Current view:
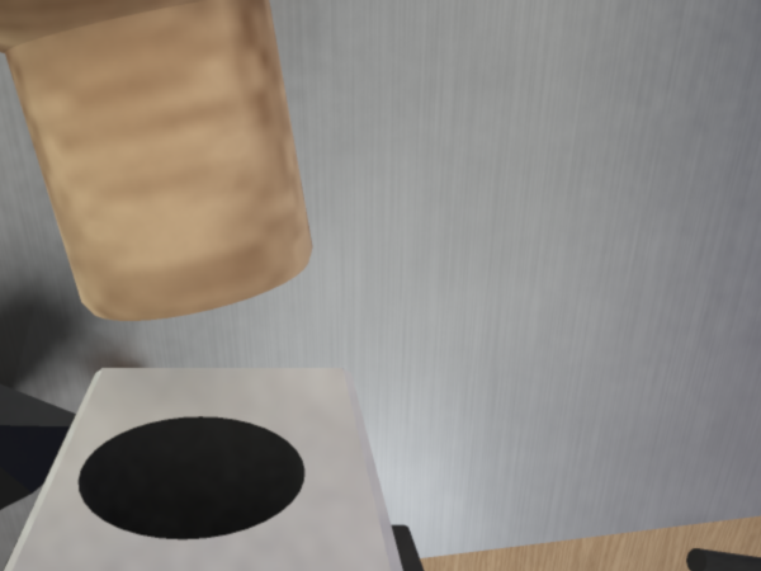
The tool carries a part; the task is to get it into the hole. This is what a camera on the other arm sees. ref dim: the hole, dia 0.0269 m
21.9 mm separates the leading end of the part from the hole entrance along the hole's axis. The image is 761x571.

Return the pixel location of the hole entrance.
(192, 469)
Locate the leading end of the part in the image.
(199, 280)
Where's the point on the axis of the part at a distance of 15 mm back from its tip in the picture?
(166, 144)
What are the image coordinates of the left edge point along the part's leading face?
(91, 304)
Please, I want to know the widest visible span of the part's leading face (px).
222 px
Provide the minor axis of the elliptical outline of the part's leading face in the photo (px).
55 px
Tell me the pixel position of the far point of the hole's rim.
(191, 416)
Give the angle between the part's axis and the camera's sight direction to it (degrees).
76 degrees
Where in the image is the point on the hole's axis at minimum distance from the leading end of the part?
(184, 296)
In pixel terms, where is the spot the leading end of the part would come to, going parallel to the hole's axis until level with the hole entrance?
(205, 446)
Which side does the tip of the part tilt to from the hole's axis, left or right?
Right
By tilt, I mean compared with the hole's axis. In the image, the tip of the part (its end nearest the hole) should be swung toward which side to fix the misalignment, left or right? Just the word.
left
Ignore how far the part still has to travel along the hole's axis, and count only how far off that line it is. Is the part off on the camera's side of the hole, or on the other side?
the other side
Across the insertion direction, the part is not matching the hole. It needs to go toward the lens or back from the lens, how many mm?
Toward the lens, 5.4 mm.
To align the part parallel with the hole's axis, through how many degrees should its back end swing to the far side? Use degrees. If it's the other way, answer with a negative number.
-4
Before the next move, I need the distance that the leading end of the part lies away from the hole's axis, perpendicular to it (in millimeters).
5.6 mm
